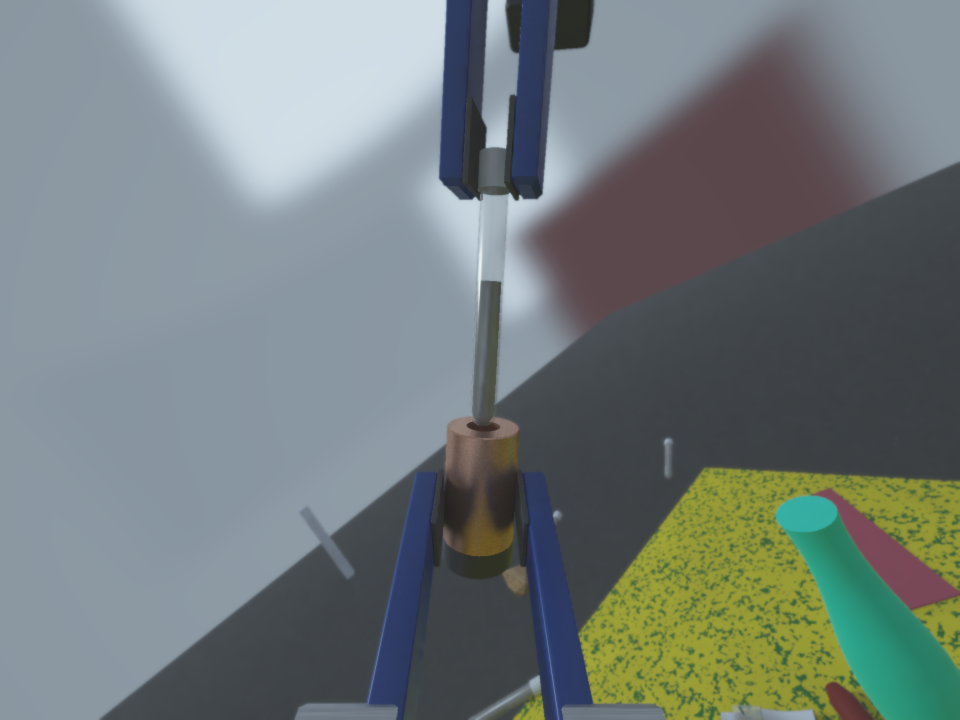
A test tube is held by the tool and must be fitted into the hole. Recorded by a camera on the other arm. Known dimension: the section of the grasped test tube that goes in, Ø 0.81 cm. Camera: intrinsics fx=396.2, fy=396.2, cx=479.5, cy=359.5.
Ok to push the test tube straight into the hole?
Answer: Yes. It's lined up and straight, so slide it straight in.
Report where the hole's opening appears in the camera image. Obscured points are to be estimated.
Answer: (483, 425)
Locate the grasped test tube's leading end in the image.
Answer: (482, 425)
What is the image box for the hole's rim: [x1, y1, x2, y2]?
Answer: [466, 420, 500, 431]
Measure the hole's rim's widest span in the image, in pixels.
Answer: 34 px
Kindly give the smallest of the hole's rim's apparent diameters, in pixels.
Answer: 11 px
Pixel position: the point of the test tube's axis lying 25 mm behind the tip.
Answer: (486, 345)
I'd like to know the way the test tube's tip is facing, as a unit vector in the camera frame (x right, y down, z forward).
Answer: [-0.05, 0.99, 0.14]
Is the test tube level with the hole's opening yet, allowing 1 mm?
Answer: yes
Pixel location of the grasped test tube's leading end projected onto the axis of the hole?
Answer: (483, 425)
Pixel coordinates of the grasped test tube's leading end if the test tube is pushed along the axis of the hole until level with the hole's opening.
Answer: (482, 425)
